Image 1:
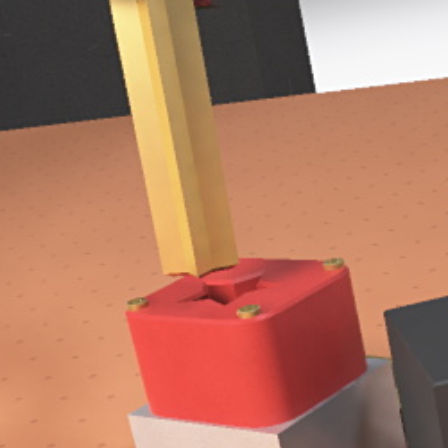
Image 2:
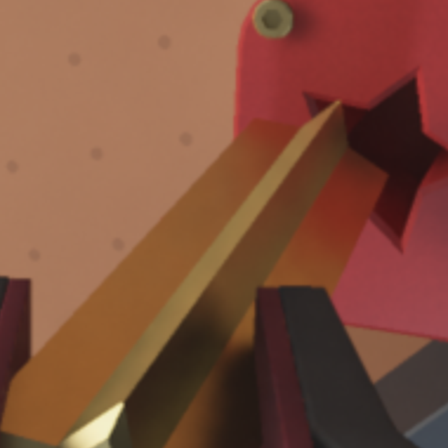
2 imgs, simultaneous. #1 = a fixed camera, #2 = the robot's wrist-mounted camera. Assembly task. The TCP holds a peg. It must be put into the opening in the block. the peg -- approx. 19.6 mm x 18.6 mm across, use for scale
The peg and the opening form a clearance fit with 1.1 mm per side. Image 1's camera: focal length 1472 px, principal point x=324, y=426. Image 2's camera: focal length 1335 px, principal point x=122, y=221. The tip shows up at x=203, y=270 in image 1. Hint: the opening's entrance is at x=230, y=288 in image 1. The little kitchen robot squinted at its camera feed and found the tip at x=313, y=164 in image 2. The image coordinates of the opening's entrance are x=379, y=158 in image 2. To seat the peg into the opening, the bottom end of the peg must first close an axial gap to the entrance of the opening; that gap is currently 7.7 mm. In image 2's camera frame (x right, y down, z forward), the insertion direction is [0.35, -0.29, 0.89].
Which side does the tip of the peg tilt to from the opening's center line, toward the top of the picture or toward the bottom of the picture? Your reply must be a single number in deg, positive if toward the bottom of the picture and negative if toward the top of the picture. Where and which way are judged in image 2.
-1
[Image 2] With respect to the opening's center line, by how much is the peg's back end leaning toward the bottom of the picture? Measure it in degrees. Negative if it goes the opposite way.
1
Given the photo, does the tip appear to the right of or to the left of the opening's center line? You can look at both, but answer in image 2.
left
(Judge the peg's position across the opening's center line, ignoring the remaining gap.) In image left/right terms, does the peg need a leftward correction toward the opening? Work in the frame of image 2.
No
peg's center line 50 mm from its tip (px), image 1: x=166, y=71
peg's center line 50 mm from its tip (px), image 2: x=226, y=295
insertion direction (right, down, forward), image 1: [0.19, 0.91, 0.38]
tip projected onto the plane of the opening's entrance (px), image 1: x=210, y=298
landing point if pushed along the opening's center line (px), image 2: x=325, y=150
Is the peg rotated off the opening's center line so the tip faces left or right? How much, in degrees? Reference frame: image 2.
left, 2°
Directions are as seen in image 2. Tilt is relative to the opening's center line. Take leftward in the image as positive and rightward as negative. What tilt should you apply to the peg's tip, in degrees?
-2°
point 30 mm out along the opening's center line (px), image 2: x=335, y=219
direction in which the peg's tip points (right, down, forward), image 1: [0.15, 0.92, 0.36]
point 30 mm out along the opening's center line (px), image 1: x=204, y=176
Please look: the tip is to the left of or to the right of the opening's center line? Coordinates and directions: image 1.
left
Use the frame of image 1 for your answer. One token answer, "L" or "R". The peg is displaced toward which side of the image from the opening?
L
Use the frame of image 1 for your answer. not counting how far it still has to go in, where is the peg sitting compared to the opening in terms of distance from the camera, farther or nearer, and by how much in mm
nearer, 5.2 mm
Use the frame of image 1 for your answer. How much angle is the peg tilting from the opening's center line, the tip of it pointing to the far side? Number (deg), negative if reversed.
-1
